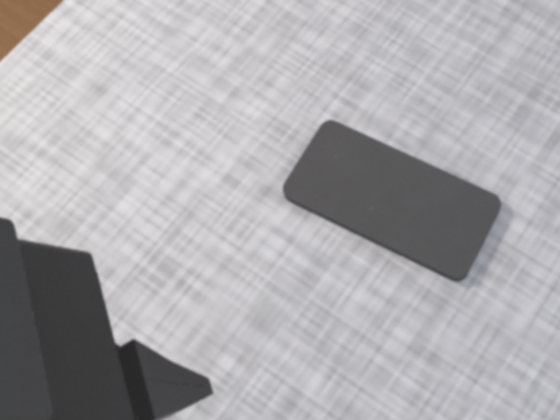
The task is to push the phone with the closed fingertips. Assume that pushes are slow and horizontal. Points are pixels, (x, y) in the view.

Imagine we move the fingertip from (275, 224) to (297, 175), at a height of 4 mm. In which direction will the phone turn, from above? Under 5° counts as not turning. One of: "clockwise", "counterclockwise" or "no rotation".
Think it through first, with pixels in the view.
In the view, it goes mostly up.
The center of mass is at (391, 198).
The push's line passes left of the center of mass.
Pushing up, left of the center of mass, turns it clockwise.
Answer: clockwise
